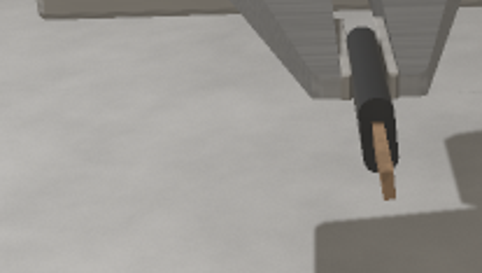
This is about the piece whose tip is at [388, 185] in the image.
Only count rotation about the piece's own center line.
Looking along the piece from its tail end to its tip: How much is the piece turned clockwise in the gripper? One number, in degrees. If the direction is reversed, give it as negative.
5
